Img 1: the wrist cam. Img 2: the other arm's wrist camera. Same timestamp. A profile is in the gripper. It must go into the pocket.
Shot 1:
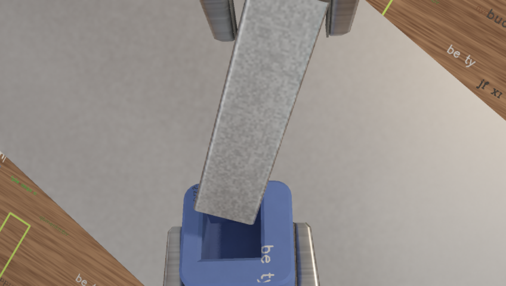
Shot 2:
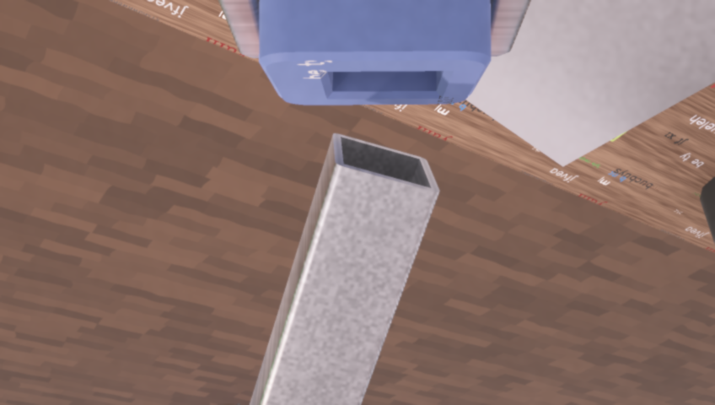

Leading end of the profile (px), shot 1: (227, 197)
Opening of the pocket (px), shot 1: (231, 228)
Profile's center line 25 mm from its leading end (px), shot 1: (245, 137)
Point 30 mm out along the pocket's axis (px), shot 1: (220, 191)
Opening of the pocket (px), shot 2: (385, 86)
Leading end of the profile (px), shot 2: (384, 161)
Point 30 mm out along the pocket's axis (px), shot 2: (385, 248)
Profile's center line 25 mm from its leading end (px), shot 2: (346, 273)
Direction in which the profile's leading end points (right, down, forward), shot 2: [0.30, -0.89, -0.34]
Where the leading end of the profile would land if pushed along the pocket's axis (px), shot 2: (383, 92)
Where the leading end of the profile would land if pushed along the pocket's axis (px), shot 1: (231, 213)

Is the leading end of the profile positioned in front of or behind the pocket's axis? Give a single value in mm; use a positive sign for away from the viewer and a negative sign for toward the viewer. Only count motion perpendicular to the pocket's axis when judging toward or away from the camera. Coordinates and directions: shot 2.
5.6

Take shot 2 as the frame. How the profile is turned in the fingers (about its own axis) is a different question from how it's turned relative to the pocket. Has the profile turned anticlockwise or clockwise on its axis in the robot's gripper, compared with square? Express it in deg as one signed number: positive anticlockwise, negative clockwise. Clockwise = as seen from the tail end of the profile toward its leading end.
-4

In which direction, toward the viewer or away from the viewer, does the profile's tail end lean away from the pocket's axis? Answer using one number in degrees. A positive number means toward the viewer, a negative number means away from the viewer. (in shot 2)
-24

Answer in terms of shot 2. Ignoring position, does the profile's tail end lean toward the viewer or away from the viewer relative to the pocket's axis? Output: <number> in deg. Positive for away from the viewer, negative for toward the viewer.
24

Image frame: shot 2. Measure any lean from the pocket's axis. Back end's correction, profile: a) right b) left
a

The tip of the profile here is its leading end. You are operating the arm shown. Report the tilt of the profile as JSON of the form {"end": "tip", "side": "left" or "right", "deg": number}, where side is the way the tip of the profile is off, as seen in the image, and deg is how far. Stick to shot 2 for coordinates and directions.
{"end": "tip", "side": "right", "deg": 18}

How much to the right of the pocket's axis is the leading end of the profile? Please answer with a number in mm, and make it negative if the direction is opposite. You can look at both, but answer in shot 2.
-0.3

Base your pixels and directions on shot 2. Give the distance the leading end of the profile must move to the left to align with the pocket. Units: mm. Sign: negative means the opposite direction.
-0.3

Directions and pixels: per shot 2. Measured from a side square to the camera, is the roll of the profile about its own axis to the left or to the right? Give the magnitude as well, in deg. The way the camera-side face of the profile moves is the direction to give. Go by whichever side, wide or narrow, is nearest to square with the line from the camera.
10° right

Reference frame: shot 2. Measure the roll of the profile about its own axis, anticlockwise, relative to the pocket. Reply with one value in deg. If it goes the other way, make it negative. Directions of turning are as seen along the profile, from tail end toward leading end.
-8
